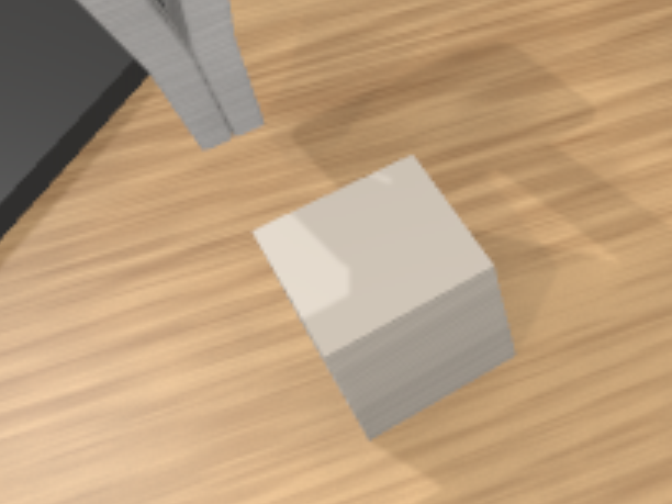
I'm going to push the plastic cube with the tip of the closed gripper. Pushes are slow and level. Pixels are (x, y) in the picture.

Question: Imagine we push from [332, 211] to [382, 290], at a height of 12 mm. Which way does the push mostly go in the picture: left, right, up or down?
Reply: down

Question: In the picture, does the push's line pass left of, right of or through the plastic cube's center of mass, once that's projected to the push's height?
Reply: Through it

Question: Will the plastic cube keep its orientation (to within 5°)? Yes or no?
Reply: Yes
